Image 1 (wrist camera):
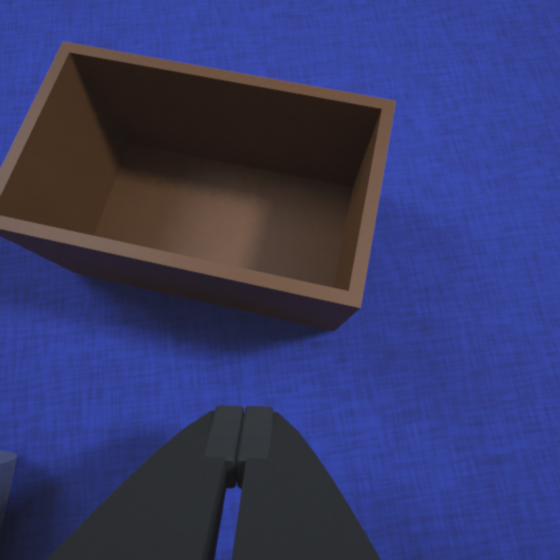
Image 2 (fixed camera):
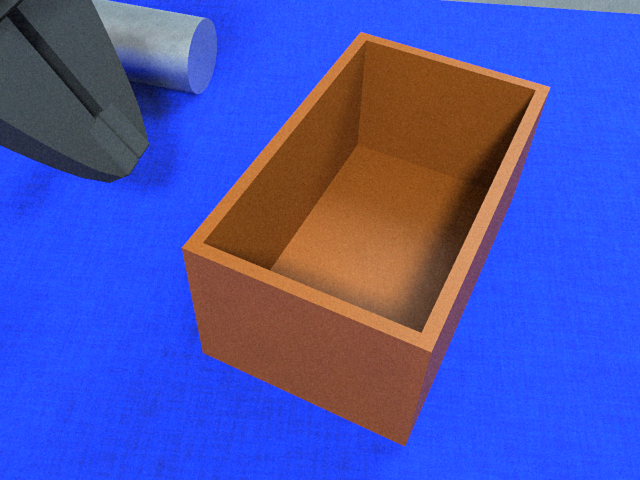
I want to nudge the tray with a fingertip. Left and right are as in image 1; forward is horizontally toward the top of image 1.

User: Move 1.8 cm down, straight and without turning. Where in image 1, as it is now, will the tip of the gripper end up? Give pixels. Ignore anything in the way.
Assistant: (250, 412)

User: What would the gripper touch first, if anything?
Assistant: Nothing

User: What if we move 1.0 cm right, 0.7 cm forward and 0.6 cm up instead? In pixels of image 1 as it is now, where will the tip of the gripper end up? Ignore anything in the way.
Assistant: (282, 391)

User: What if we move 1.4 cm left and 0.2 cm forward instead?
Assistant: (194, 409)

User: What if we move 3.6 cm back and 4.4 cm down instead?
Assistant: (255, 510)

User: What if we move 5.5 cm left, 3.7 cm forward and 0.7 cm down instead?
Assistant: (75, 290)

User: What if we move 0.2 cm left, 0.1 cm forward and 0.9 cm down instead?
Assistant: (241, 412)

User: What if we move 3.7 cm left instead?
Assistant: (106, 418)

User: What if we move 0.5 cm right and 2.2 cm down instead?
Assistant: (268, 411)
